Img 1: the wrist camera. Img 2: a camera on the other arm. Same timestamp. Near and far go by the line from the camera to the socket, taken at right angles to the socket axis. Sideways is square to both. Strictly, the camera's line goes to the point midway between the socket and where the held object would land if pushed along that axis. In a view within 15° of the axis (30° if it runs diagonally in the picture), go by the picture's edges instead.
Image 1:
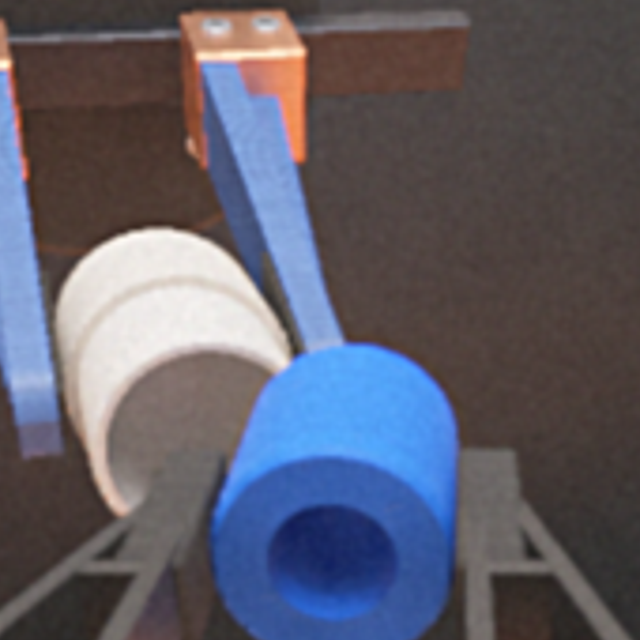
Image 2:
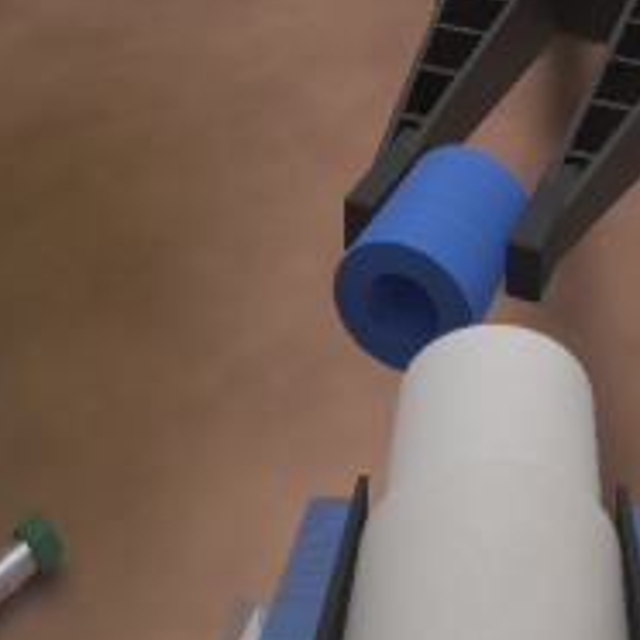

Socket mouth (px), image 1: (207, 446)
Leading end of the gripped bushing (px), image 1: (353, 444)
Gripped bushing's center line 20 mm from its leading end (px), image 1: (336, 536)
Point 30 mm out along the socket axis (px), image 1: (261, 576)
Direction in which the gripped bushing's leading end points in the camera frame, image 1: [0.00, -0.45, 0.89]
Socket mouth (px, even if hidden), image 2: (495, 401)
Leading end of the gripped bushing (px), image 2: (401, 309)
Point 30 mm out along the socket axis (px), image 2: (501, 238)
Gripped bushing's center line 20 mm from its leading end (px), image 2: (458, 219)
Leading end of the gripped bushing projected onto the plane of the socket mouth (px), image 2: (389, 377)
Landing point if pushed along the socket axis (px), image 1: (327, 405)

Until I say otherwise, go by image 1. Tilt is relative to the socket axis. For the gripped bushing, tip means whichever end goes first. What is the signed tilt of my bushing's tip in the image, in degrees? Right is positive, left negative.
17.1°

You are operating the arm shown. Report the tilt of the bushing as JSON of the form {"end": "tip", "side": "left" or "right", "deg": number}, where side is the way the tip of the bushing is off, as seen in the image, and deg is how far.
{"end": "tip", "side": "right", "deg": 17.1}

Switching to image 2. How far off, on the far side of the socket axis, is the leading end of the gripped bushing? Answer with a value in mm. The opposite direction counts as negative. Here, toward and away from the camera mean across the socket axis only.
-2.2

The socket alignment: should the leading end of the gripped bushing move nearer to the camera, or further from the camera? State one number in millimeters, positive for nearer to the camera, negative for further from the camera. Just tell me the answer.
-2.2
